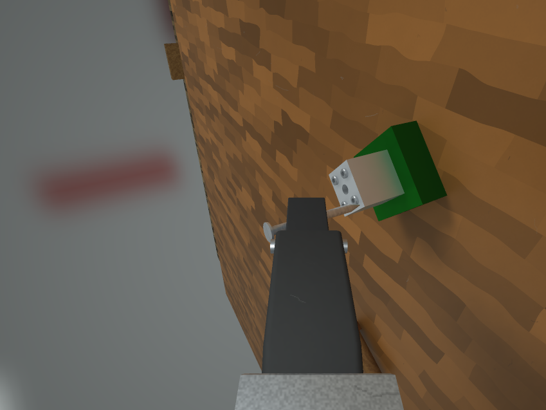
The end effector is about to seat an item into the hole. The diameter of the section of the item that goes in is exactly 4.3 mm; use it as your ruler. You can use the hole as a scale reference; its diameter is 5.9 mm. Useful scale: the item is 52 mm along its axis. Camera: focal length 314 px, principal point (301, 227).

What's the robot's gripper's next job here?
Swing the item's tail end 2 degrees to the far side, pivoting on its tip. Move the item 10 mm toward the top of the picture and 13 mm to the far side. Then guide it straight in.
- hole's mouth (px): (345, 189)
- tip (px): (359, 205)
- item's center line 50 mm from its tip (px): (272, 231)
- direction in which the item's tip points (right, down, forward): [0.86, -0.26, 0.43]
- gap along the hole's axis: 3 mm
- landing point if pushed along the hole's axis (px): (363, 203)
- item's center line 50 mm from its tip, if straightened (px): (271, 234)
